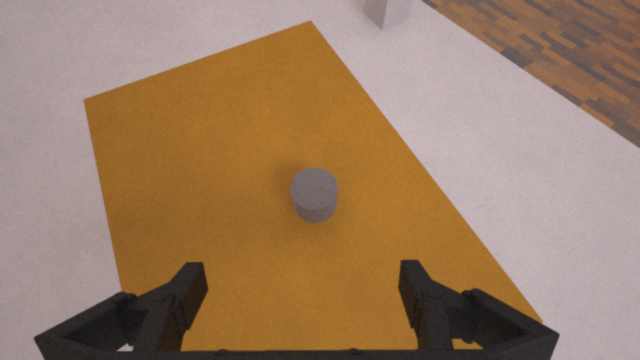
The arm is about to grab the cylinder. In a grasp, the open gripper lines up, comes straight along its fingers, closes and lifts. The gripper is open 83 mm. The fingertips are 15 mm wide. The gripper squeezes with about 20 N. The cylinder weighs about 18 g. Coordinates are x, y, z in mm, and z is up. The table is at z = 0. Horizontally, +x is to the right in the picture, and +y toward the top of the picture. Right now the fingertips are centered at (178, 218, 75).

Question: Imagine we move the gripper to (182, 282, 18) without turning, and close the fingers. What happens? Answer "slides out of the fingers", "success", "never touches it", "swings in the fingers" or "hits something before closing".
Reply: success
